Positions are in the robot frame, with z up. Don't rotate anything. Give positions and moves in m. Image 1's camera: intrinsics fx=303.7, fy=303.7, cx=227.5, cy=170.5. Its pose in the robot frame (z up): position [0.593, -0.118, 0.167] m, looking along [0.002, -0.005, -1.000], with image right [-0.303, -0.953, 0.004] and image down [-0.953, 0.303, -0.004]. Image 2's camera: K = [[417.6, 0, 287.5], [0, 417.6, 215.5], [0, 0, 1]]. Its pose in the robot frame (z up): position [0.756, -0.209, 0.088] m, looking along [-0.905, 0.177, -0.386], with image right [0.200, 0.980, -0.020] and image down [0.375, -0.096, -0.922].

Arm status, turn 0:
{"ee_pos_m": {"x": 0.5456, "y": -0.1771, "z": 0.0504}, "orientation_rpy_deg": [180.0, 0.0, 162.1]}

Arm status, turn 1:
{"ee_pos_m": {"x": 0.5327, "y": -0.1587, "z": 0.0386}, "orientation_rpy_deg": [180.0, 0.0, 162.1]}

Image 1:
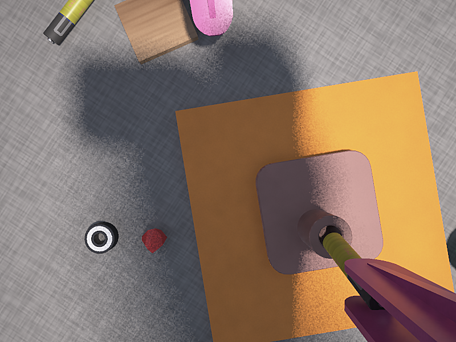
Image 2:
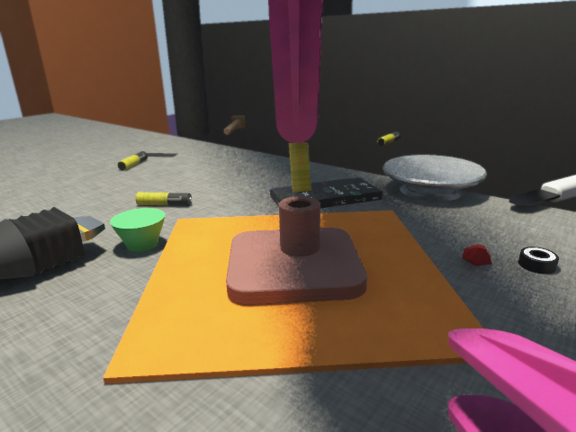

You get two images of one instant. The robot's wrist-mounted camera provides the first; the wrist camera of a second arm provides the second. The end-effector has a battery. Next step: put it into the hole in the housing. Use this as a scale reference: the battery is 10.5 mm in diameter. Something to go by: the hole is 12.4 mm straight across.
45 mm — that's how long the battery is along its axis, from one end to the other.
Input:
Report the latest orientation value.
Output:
[180.0, 0.0, 162.1]

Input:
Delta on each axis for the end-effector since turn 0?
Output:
{"x": -0.0129, "y": 0.0184, "z": -0.0118}

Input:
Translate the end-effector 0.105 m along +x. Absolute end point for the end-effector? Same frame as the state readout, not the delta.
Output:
{"x": 0.6377, "y": -0.1587, "z": 0.0386}
